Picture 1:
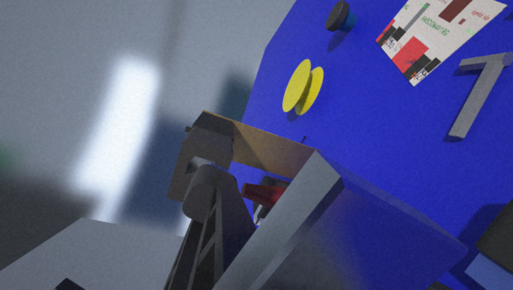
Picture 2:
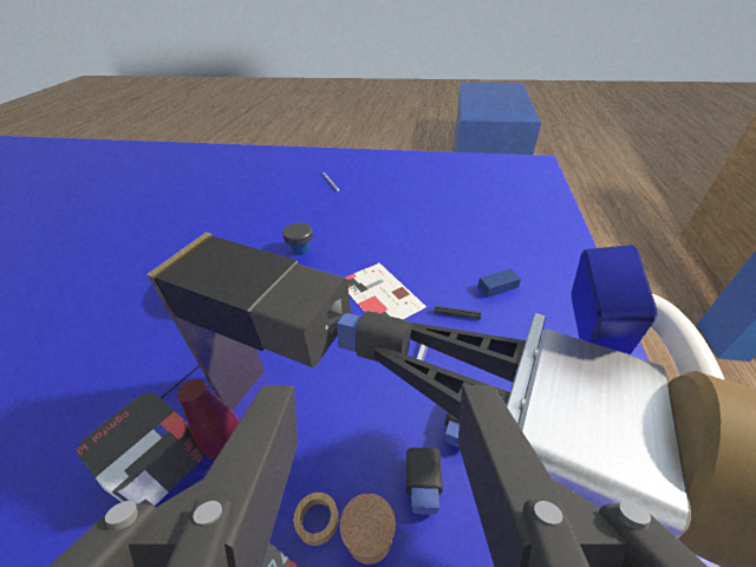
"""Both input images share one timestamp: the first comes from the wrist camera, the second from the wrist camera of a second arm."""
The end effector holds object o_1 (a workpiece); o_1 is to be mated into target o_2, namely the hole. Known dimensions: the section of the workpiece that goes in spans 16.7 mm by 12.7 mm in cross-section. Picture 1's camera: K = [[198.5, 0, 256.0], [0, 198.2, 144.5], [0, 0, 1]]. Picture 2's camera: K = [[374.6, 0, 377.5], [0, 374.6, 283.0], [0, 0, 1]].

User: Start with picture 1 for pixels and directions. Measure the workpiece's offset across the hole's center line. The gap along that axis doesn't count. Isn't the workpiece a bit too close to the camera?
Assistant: No
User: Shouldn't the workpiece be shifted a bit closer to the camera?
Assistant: Yes
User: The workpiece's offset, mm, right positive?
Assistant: 9 mm
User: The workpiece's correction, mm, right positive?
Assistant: -9 mm
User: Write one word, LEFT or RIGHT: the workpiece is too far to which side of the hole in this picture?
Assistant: RIGHT
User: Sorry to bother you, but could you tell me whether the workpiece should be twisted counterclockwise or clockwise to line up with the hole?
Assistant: Counterclockwise
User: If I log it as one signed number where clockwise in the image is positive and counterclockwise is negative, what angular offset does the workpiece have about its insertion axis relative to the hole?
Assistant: 10°
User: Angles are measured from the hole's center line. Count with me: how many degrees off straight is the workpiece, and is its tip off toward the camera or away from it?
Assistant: 5 degrees, away from the camera.
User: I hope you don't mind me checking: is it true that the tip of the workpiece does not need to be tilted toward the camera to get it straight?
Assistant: No
